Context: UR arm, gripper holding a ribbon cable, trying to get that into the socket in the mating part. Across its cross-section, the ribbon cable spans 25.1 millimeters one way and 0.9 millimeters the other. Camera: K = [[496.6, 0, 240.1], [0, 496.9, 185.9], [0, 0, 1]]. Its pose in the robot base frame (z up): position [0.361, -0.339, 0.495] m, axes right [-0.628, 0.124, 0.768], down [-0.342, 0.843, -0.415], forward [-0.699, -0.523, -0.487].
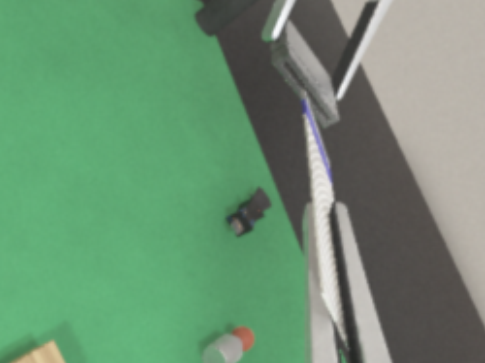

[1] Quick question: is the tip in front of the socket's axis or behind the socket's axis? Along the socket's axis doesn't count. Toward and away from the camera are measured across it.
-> in front
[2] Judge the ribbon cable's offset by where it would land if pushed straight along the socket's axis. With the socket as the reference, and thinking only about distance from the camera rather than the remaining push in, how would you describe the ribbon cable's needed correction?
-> Further from the camera
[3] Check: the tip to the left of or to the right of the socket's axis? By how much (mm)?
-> 0.7 mm right
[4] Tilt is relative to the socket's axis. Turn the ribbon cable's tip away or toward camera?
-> toward
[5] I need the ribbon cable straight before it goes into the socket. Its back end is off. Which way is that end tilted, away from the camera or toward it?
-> Toward the camera.
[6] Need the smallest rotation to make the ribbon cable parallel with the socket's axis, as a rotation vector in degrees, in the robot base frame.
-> [0, 0, 3]
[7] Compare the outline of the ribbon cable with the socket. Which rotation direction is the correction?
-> Counterclockwise
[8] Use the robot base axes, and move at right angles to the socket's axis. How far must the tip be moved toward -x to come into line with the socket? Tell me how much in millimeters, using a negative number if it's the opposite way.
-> 3.8
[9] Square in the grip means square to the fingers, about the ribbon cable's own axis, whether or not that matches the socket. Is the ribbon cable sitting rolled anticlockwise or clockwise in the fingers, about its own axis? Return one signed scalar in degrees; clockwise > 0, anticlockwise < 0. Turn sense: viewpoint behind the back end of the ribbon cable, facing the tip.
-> -23
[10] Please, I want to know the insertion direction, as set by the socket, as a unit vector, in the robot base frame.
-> [-0.22, -0.97, -0.03]
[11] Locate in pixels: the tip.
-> [315, 127]
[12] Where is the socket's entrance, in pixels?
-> [307, 93]
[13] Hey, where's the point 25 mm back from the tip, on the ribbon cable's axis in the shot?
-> [323, 196]
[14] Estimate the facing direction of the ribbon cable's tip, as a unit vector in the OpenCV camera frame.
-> [0.03, -0.71, 0.70]
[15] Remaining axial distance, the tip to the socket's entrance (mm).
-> 20.9 mm
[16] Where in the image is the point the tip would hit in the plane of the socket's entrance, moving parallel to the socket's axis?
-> [308, 80]
